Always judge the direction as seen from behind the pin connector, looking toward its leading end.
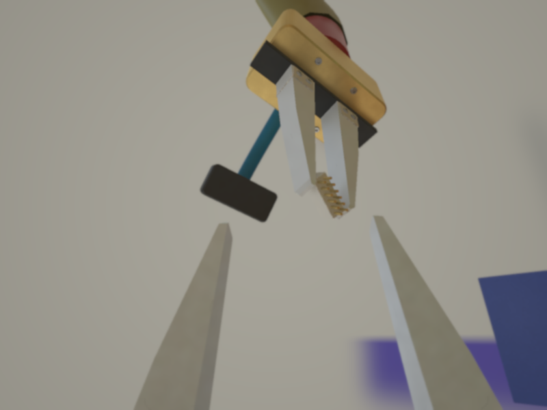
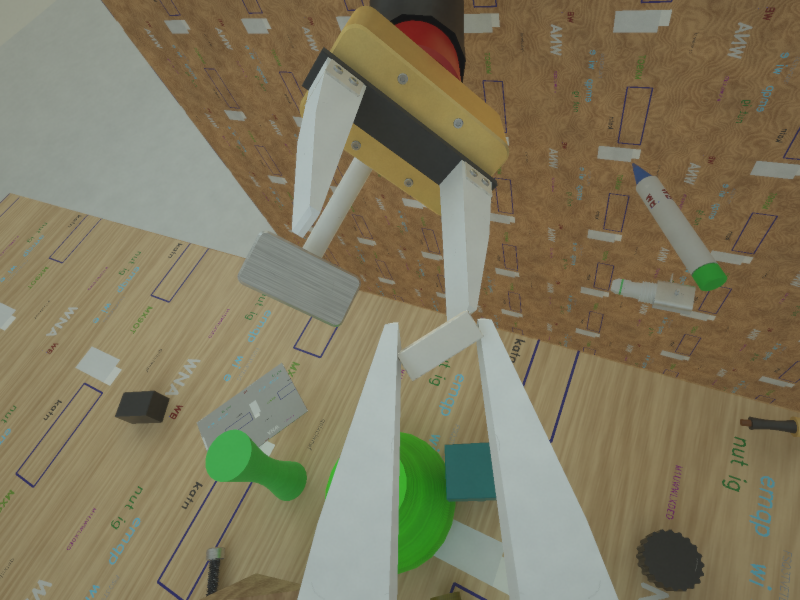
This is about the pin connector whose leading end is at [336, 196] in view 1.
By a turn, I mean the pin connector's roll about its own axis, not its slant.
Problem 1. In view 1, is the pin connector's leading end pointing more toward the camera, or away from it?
Toward

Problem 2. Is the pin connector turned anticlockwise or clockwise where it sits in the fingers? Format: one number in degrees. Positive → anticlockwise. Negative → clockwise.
30
